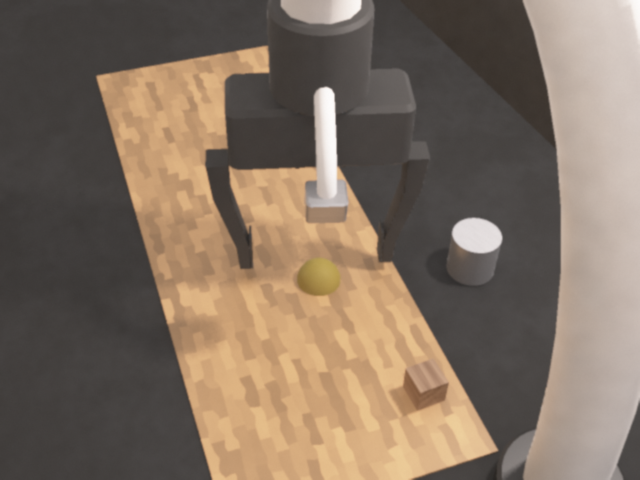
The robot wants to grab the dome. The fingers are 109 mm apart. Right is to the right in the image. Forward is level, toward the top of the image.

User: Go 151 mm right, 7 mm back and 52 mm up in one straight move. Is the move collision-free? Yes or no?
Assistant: No
